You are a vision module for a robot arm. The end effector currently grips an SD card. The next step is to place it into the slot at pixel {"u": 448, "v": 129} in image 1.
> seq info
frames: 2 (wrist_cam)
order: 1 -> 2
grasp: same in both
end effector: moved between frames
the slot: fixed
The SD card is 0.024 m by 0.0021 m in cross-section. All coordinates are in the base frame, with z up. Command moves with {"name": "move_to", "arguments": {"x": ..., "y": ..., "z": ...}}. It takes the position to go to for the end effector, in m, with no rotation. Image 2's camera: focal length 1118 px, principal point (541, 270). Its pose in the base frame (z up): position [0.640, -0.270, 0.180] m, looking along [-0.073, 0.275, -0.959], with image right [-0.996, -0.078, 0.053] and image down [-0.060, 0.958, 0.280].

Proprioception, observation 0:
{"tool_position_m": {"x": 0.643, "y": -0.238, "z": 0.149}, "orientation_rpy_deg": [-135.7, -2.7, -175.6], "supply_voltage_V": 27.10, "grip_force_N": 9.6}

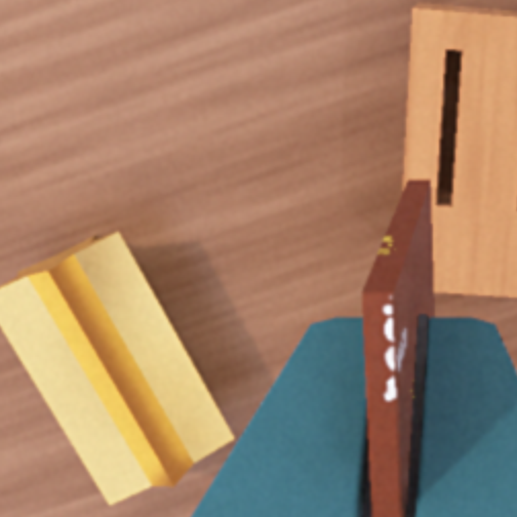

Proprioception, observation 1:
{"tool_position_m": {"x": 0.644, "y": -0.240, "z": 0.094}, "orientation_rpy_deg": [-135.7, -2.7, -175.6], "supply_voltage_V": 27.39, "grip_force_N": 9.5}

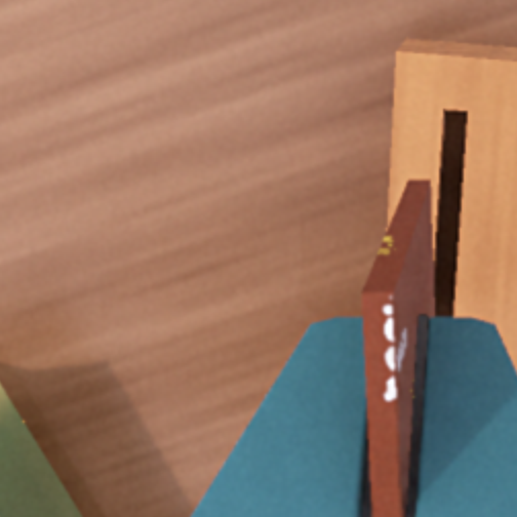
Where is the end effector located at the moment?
{"x": 0.644, "y": -0.240, "z": 0.094}

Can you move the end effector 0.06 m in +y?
{"name": "move_to", "arguments": {"x": 0.644, "y": -0.180, "z": 0.094}}

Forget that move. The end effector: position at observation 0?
{"x": 0.643, "y": -0.238, "z": 0.149}
